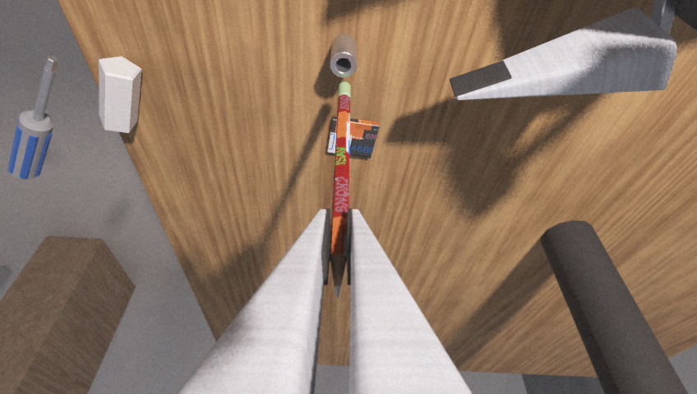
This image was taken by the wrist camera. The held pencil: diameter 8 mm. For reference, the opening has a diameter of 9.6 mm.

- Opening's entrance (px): [343, 65]
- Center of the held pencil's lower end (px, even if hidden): [344, 86]
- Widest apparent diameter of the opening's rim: 15 px
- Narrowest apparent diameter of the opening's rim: 15 px
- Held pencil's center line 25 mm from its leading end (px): [343, 108]
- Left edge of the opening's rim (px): [335, 65]
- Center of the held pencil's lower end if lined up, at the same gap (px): [343, 65]
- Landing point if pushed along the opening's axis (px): [344, 86]
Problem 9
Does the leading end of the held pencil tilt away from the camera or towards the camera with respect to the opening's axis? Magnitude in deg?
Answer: 0°
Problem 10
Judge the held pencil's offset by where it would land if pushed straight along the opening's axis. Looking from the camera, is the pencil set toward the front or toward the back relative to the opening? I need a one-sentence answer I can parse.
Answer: It is set toward the back.
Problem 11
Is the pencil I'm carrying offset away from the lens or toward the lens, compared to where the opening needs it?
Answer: It's offset away from the lens.
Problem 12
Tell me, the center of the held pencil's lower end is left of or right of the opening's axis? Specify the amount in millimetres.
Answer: 1 mm right
